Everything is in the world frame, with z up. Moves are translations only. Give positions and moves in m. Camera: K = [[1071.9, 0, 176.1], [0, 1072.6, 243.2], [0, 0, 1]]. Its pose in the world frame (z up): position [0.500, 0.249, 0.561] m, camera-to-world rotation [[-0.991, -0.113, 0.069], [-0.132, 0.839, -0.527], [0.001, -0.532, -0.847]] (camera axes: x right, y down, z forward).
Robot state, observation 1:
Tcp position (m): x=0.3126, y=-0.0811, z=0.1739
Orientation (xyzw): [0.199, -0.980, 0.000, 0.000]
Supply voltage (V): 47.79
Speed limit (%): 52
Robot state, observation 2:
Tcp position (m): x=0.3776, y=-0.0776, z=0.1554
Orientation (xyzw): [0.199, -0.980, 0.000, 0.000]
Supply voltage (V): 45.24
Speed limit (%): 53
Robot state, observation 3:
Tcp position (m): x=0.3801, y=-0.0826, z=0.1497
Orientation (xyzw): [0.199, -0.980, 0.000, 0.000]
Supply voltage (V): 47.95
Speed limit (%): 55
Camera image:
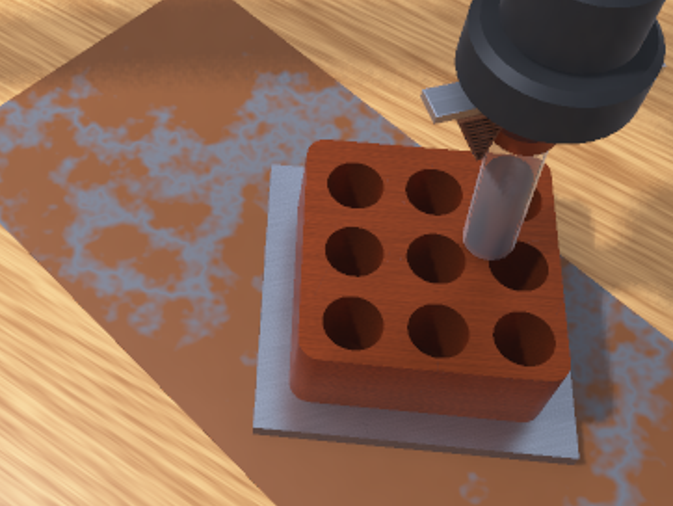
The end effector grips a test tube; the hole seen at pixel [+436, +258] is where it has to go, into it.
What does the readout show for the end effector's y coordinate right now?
-0.0826 m
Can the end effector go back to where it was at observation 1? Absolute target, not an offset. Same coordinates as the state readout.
x=0.3126, y=-0.0811, z=0.1739
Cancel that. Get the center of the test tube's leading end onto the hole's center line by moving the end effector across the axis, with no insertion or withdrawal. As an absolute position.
x=0.4084, y=-0.0669, z=0.1497
